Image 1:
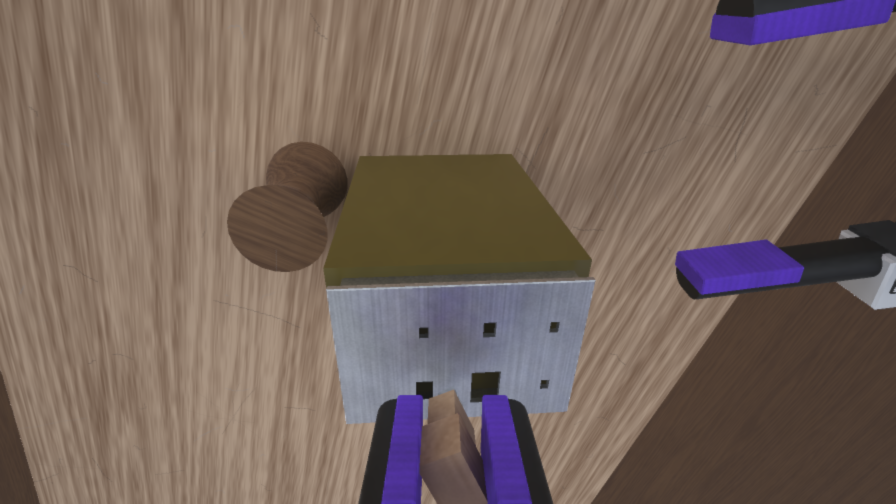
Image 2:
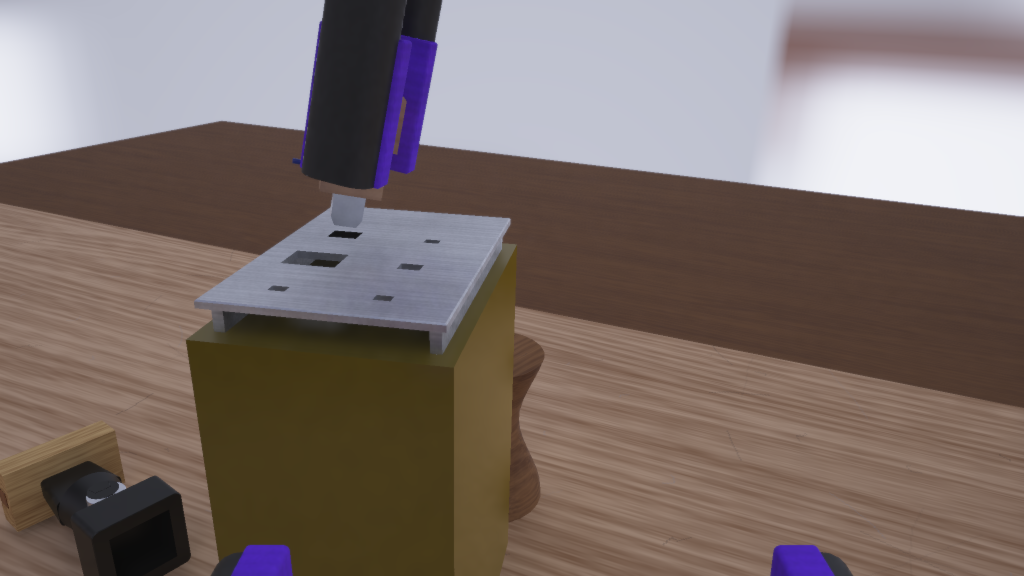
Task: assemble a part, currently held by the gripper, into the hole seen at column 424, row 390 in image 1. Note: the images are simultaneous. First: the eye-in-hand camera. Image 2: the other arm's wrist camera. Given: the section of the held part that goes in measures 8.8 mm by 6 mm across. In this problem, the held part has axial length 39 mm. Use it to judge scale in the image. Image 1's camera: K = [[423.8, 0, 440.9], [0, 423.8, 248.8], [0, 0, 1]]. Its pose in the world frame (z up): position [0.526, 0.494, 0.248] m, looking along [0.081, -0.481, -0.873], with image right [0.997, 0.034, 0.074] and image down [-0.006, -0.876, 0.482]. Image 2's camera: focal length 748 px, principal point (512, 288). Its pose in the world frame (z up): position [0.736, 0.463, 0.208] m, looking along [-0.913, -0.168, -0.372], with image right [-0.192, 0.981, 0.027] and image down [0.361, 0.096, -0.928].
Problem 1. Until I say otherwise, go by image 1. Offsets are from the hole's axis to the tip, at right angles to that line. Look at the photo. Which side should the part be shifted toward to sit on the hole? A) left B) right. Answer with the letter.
A
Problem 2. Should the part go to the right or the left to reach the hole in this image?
The left
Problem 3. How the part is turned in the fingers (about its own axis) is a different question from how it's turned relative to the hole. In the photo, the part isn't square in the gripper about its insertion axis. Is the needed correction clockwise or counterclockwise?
Clockwise
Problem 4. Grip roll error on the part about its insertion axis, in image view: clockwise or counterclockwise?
counterclockwise
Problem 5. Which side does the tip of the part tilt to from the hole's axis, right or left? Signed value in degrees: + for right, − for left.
4
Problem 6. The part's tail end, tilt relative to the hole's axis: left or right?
left
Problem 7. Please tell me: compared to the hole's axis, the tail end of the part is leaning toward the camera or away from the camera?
toward
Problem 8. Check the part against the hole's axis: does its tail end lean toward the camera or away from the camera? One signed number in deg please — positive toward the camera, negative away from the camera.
11
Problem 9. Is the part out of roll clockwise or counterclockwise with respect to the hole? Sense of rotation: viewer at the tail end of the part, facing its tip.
counterclockwise
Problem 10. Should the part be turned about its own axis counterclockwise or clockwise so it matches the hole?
clockwise
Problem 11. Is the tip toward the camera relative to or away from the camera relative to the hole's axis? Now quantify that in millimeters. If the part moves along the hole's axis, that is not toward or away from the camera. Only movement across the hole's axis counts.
toward, 3.1 mm
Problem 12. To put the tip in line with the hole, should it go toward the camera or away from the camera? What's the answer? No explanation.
away
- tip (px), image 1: (451, 395)
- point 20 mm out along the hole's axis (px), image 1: (427, 437)
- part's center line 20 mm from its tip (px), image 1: (452, 436)
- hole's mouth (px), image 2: (345, 234)
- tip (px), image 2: (344, 224)
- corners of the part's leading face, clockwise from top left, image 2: (333, 220), (355, 223), (355, 228), (334, 225)
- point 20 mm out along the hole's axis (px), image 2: (341, 169)
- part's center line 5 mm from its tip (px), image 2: (347, 207)
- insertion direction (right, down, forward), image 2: [-0.03, 0.93, 0.37]
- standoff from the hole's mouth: 6.2 mm
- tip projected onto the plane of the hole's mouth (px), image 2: (345, 244)
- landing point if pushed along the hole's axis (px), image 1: (449, 382)
